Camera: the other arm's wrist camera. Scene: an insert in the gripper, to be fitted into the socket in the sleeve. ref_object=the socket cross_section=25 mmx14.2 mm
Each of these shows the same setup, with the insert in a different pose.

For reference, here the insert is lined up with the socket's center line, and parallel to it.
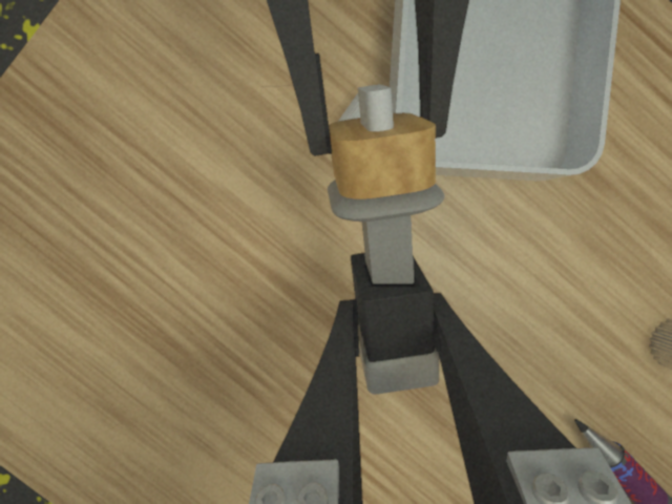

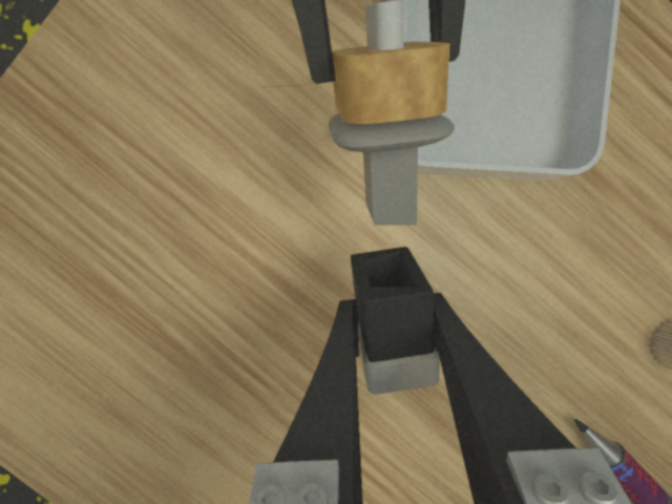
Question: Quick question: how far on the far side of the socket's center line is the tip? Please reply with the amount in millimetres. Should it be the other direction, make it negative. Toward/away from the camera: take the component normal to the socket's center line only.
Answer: 2.9

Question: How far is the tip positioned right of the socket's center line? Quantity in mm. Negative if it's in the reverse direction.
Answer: 1.9

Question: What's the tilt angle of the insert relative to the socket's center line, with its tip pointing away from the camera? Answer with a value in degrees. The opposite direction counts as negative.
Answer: 3
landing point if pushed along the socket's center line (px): [392, 266]

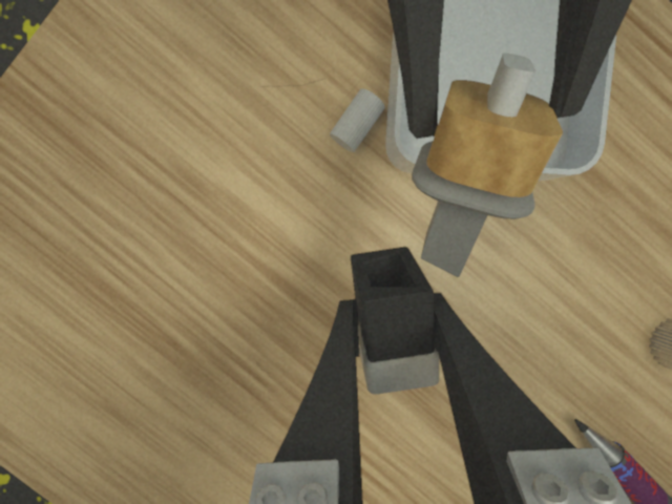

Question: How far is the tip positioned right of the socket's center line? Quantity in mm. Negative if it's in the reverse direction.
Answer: 18.5

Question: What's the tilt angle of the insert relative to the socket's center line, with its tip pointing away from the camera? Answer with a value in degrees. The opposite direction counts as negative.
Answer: 9
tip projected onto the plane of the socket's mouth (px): [441, 267]

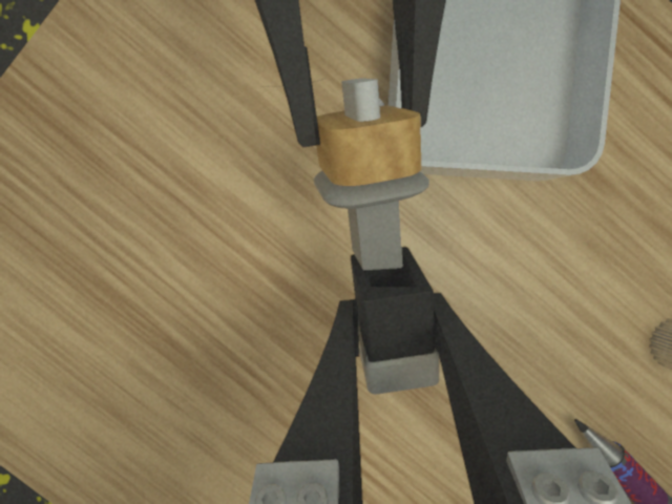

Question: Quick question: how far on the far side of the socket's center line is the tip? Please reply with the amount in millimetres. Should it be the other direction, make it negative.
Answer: 6.3

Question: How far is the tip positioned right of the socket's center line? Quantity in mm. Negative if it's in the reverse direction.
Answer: -4.1

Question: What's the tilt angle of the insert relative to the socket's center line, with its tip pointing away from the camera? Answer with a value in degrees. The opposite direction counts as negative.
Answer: 0
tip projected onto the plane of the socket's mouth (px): [375, 263]

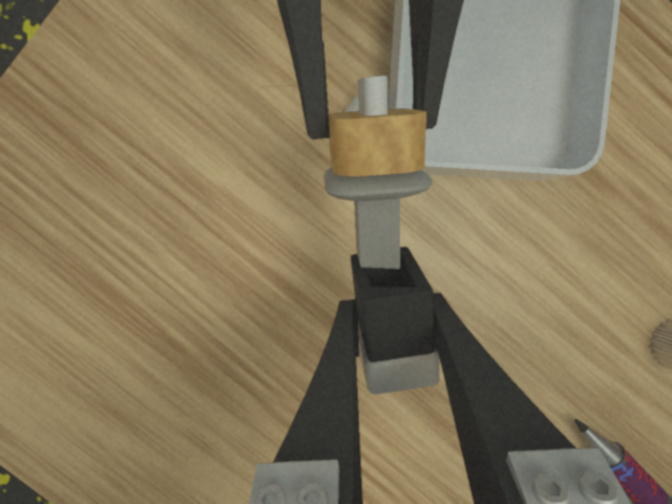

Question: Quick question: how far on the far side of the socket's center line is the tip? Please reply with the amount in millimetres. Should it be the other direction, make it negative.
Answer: 5.9

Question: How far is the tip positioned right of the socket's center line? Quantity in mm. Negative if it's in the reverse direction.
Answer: -3.6

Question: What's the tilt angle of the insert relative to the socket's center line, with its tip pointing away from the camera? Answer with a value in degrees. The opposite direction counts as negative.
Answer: -4
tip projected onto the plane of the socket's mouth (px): [376, 263]

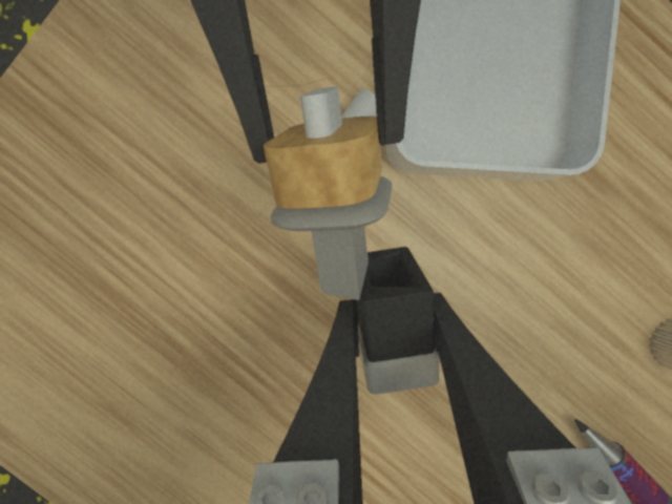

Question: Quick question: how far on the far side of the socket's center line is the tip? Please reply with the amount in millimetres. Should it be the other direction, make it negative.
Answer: -7.7

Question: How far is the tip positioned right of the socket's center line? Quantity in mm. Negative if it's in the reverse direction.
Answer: -14.6

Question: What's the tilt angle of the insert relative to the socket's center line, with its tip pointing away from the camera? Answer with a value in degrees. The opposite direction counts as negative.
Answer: 0
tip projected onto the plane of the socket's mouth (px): [346, 286]

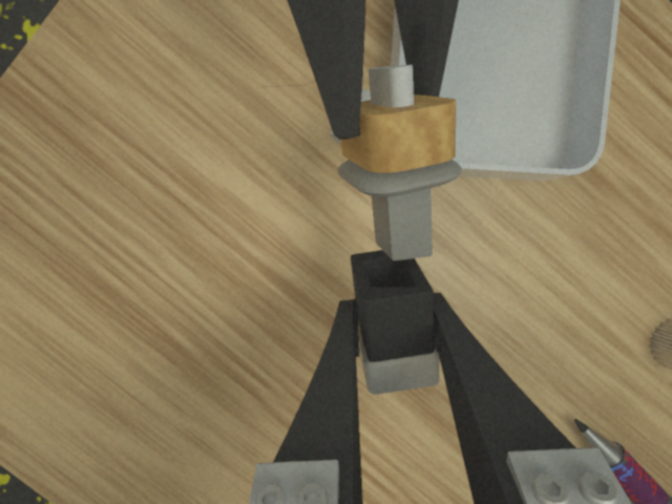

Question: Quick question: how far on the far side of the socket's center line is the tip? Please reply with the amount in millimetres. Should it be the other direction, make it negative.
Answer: 7.6

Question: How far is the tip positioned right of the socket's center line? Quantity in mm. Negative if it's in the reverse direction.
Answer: 5.1

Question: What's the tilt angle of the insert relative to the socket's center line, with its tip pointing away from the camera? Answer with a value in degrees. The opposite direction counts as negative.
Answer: 0
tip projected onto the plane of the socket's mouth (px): [400, 259]

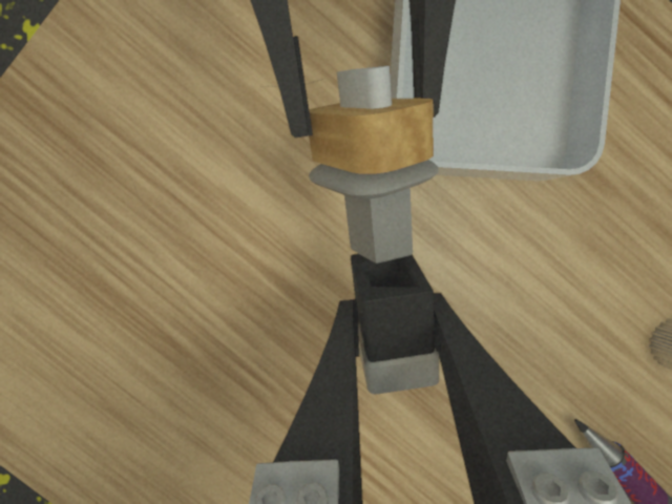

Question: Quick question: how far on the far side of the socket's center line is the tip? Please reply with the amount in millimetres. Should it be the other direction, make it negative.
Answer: 5.9

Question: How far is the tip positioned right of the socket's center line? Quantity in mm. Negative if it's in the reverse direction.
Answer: -2.9

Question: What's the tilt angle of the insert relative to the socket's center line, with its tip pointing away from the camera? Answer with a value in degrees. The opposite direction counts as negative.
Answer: 0
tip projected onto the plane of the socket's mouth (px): [378, 263]
